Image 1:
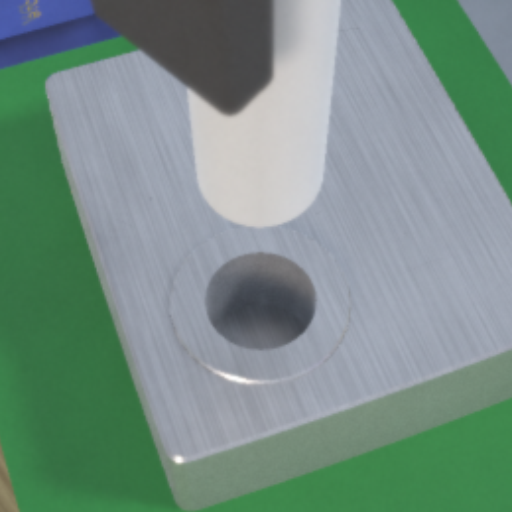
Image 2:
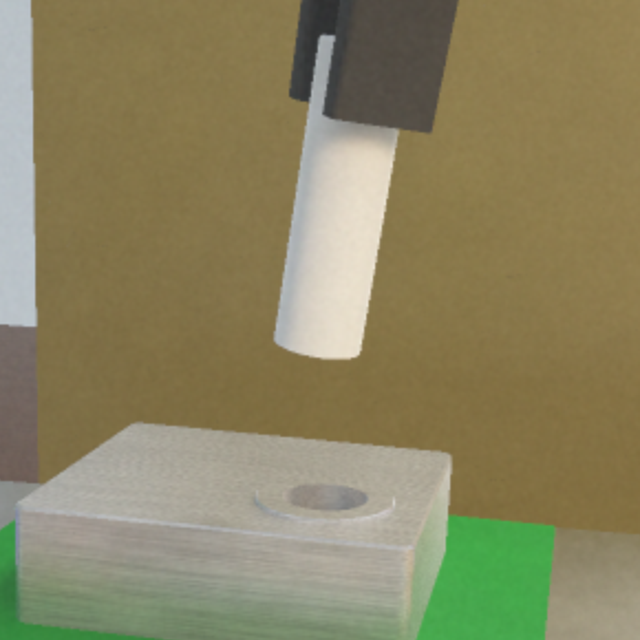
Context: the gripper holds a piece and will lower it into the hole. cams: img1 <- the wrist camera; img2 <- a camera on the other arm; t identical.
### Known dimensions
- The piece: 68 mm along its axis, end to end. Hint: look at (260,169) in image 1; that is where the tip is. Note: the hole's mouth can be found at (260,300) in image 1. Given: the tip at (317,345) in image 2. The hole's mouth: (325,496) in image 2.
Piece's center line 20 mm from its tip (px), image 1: (259,105)
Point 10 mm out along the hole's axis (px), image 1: (261,272)
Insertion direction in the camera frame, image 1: [-0.01, 0.62, 0.79]
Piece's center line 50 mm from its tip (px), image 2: (352,126)
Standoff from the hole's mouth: 36.0 mm
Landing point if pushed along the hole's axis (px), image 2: (310,494)
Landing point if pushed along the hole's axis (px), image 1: (259,281)
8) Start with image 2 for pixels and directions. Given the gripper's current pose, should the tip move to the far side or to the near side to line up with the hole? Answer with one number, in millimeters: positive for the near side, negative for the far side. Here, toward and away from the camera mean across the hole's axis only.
1.7
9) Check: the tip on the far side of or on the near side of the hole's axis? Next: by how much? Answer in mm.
Far side, 1.7 mm
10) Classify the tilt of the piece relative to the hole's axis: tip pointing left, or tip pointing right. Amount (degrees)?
Left, 7°
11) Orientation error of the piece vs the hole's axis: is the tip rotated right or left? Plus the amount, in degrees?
Left, 7°
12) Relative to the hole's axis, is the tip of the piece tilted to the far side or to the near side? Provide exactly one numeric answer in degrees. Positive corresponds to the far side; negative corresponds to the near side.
5
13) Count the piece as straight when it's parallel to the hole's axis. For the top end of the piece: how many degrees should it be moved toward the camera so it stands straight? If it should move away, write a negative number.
-5°
